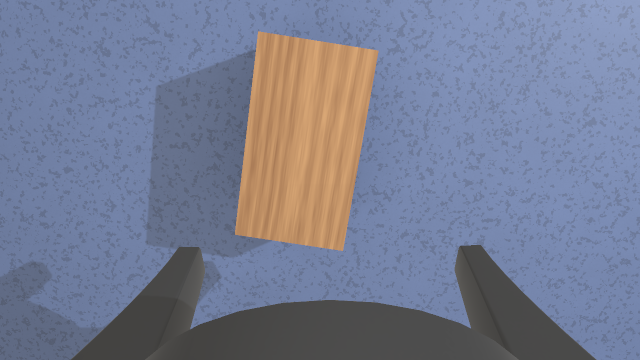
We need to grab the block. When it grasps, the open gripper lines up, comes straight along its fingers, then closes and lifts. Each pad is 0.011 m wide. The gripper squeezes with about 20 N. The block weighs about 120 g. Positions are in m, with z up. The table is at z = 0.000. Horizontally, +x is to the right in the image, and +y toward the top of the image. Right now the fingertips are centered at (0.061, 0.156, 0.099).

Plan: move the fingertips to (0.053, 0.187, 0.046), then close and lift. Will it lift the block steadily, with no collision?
Yes.

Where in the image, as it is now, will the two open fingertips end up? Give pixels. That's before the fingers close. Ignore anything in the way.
(215, 137) and (406, 135)

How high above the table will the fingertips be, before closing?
0.046 m
